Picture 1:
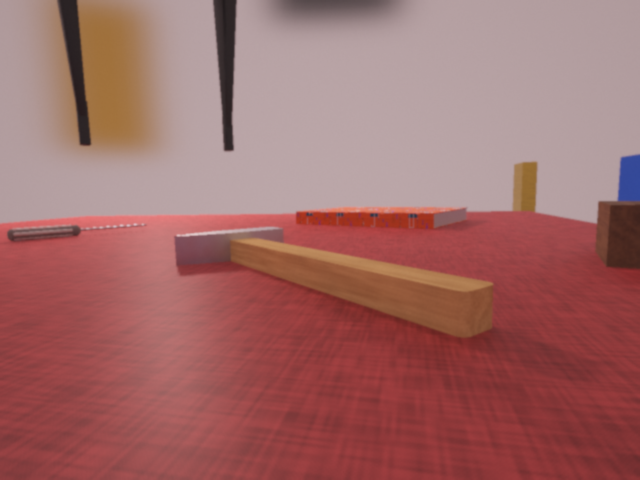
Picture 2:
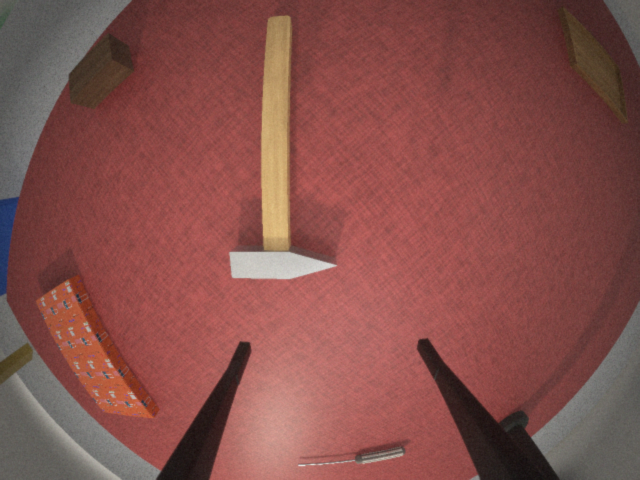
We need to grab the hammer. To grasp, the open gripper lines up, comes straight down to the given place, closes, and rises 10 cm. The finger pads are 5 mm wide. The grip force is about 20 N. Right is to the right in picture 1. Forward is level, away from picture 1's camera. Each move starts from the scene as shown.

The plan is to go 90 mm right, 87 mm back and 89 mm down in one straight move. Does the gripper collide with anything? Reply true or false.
true

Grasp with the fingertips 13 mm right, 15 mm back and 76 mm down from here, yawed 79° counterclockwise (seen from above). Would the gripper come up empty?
No

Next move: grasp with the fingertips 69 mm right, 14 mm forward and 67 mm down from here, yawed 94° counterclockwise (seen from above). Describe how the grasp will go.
It's held firmly, and lifts cleanly.

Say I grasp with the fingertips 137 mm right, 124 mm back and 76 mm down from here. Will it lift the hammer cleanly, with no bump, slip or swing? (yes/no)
no

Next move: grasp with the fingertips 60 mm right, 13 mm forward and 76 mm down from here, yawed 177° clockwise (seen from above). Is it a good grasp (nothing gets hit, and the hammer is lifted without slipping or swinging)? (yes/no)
no

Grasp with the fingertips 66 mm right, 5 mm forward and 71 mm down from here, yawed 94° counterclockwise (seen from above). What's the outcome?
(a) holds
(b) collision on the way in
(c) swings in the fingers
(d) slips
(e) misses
a
